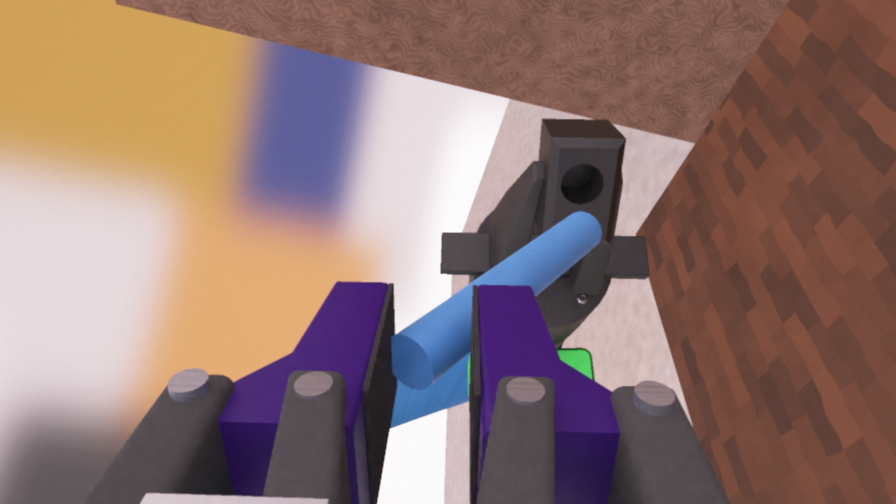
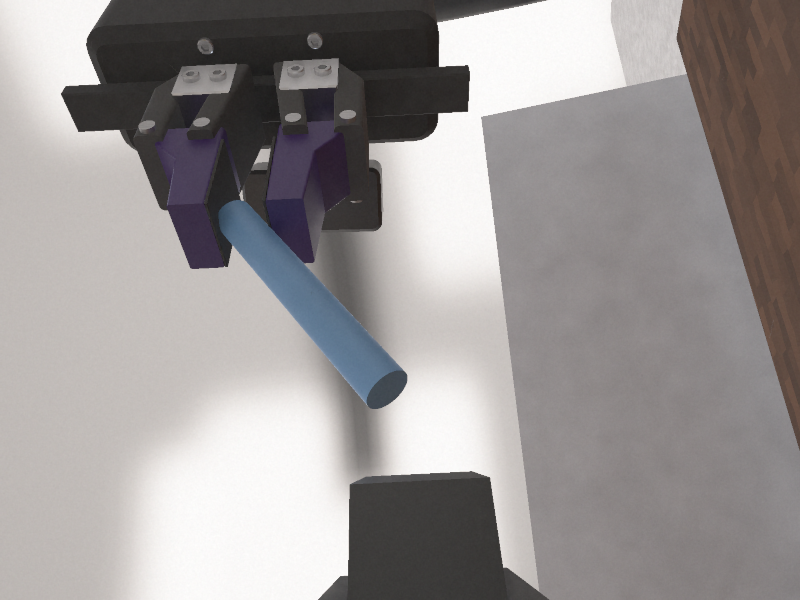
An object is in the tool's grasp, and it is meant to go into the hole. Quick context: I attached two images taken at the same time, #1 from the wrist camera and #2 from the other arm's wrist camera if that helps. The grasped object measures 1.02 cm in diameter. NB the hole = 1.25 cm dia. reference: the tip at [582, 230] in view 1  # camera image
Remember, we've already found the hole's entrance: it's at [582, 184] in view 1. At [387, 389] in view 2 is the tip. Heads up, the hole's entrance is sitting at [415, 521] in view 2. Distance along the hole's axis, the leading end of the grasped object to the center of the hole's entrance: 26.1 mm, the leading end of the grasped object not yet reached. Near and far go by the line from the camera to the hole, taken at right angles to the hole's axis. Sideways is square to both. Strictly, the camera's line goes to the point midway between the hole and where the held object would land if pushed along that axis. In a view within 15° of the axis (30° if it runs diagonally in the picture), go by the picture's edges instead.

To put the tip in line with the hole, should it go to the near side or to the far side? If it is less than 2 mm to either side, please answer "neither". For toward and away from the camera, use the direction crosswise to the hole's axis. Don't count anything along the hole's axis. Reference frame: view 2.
Far side
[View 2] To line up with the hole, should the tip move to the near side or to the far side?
Far side
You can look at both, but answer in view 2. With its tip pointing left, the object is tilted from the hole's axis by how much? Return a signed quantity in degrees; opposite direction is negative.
-34
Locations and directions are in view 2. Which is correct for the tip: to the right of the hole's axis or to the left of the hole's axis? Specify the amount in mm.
4 mm left
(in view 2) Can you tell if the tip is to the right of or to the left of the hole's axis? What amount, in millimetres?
4 mm left
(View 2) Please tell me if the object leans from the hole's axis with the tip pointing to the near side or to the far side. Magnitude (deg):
1° to the near side
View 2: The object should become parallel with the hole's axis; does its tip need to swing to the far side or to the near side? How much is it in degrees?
1° to the far side
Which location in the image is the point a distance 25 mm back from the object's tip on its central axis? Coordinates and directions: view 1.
[536, 265]
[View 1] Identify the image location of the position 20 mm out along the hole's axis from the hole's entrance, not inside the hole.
[595, 209]
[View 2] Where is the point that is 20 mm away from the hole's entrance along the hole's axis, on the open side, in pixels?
[410, 424]
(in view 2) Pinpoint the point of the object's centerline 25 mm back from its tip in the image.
[323, 317]
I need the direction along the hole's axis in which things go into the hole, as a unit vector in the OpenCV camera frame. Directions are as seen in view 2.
[0.04, 0.73, -0.68]
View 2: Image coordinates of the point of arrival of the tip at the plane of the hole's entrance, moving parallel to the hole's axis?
[391, 514]
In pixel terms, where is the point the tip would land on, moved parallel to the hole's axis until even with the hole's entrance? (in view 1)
[566, 195]
